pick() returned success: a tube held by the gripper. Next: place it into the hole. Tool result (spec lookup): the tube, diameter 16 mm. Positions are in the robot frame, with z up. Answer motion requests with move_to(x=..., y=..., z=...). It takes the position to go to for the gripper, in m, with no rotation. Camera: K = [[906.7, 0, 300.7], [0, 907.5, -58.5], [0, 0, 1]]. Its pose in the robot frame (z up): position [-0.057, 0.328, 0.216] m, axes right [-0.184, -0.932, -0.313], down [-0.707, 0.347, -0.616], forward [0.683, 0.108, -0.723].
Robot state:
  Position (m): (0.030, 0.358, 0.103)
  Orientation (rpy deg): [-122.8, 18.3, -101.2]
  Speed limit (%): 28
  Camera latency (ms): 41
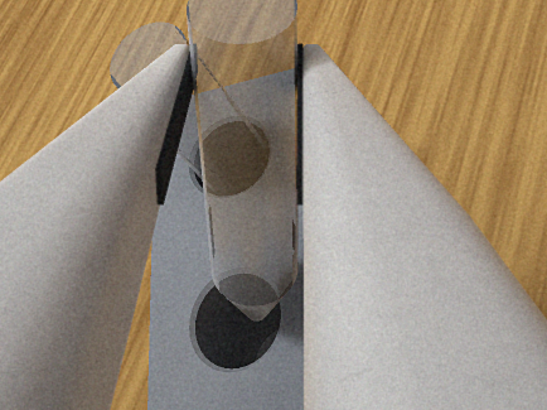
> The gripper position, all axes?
(0.030, 0.358, 0.103)

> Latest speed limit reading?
28%

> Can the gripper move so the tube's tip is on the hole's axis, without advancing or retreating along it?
move_to(x=0.031, y=0.363, z=0.103)
